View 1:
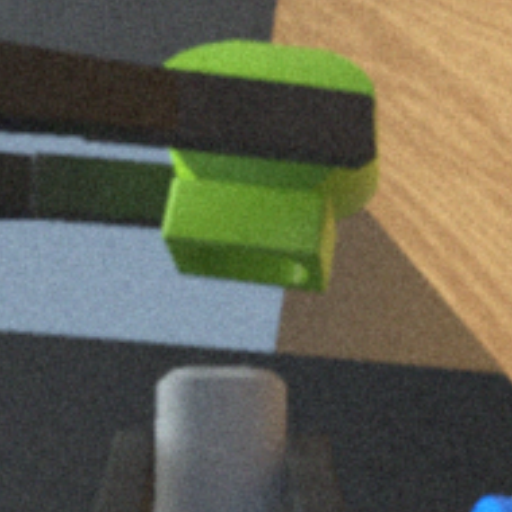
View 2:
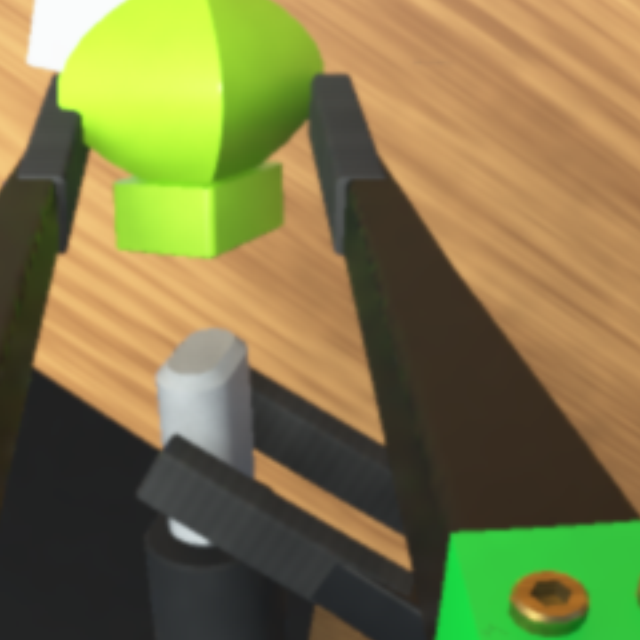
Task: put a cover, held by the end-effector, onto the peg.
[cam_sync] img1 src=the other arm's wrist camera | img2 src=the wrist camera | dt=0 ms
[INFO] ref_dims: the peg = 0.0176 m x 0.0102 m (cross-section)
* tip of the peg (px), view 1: (221, 374)
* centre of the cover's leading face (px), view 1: (245, 265)
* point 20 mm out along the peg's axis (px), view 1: (223, 237)
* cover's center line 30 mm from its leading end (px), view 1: (281, 81)
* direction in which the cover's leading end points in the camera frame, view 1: [-0.19, 0.96, -0.23]
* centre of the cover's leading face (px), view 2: (202, 237)
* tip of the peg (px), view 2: (201, 350)
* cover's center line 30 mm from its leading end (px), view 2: (195, 15)
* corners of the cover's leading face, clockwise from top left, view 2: (112, 250), (194, 218), (286, 225), (213, 259)
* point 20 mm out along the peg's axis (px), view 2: (191, 216)
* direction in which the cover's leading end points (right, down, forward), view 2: [0.04, 1.00, 0.09]
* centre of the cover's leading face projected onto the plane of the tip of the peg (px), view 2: (210, 340)
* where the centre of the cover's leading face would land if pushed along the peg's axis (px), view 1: (245, 374)
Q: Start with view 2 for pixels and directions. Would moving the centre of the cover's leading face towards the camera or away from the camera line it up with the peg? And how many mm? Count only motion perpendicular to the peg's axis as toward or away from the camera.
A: towards, 2.9 mm
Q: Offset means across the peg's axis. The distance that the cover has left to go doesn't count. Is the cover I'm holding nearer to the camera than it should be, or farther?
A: It's farther than it should be.
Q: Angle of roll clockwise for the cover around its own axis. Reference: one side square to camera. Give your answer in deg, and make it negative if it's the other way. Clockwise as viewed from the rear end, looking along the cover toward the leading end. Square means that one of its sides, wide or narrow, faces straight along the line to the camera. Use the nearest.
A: 28.7
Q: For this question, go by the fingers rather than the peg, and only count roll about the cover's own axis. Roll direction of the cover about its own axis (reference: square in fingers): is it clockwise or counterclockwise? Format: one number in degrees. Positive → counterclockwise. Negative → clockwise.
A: -28.3
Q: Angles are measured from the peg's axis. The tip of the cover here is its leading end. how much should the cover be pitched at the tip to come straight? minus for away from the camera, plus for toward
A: -10.1°
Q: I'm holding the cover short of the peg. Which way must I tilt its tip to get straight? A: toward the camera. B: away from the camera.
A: B
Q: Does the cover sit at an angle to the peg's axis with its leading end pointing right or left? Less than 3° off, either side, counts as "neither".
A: neither
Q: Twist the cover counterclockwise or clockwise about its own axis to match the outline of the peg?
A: counterclockwise
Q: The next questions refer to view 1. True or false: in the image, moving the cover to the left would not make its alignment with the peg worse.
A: True
